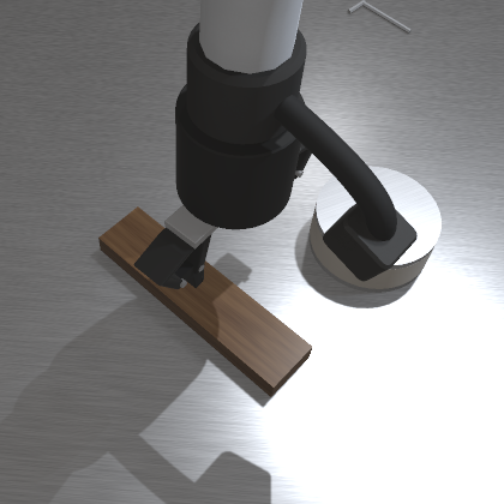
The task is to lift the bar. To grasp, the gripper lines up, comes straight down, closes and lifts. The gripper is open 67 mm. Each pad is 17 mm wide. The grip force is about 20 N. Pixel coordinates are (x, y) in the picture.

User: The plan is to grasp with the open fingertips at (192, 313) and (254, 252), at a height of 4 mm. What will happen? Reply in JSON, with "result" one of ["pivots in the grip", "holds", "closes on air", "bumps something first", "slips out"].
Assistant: {"result": "bumps something first"}
